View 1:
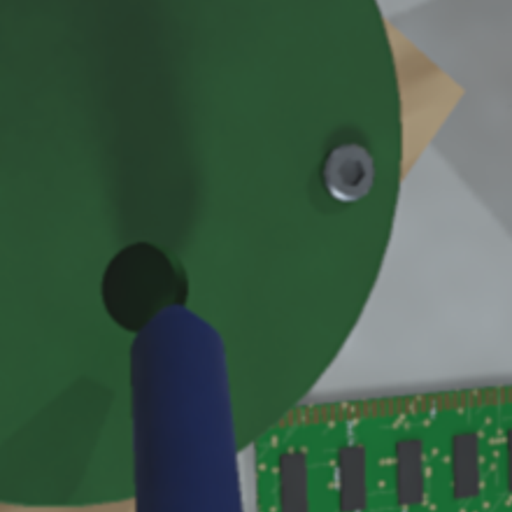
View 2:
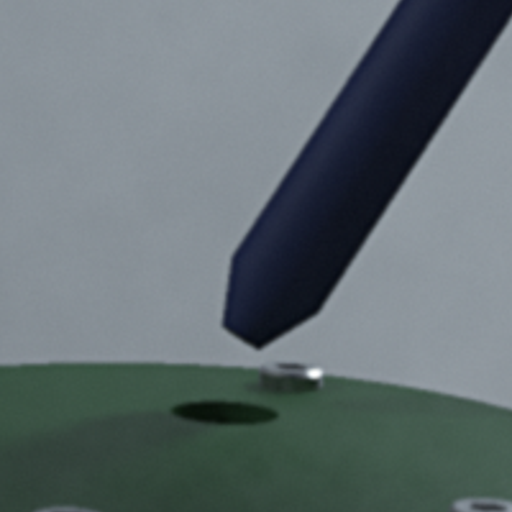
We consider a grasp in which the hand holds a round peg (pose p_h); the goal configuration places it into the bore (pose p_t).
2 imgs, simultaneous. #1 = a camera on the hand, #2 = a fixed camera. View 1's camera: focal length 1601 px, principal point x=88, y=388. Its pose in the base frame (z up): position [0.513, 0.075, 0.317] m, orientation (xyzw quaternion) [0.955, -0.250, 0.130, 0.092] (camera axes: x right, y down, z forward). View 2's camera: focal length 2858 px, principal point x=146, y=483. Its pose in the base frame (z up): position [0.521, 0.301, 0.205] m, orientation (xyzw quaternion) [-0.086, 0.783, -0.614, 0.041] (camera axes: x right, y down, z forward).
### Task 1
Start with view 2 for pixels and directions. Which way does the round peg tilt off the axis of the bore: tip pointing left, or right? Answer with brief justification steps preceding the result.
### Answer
Tip at x=240, y=338
30 mm back along its center line: x=411, y=76
If it were straight, that would be at x=256, y=21
The difference has a component of 160.2 px right
At about 10.61 px/mm, that's 160.2 / 10.61 = 15.1 mm
Its tail end leans asin(15.1 / 30) = 30° that way, so its tip points left
Answer: Left
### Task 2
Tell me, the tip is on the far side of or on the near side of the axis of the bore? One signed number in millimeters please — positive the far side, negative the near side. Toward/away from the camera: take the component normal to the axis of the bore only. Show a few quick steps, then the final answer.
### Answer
View 2: tip at x=240, y=338, bore at x=224, y=412
View 1: tip at x=174, y=321, bore at x=145, y=288
Let g be the gap along the axis, d the offset away from view 2's camera, and s the offset to the right in view 2
s ≈ 1.1 mm
In view 2 it looks 7.2 mm out along the axis: 0.98 g + 0.22 d = 7.2
In view 1 it looks 3.1 mm across the axis (down is positive): 0.69 d + 0.72 s = 3.1
Solving: g = 6.6 mm, d = 3.3 mm
Answer: 3.3
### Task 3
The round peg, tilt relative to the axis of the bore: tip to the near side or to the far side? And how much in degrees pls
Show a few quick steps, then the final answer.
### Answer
If it were straight, the round peg would be seen about 79° from end-on
It's seen about 95° from end-on
Its tail end leans 95 - 79 = 16° to the far side, so its tip points to the near side
Answer: Near side, 16°
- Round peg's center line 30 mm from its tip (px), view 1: x=188, y=502
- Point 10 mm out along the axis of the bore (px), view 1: x=176, y=293
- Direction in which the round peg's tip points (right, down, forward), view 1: [0.00, -0.60, 0.80]
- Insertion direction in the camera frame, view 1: [-0.29, -0.11, 0.95]
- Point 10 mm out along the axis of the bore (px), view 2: x=229, y=309
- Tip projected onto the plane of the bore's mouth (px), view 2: x=236, y=405
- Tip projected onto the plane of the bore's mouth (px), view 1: x=154, y=317
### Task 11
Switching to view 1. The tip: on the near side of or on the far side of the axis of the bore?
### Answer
Far side
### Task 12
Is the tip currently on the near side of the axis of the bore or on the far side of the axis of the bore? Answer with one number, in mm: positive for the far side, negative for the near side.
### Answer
1.7
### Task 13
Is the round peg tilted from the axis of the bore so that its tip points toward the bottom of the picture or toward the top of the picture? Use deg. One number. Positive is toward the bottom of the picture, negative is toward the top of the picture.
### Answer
-33
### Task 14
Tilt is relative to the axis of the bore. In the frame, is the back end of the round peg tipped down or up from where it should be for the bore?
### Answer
down
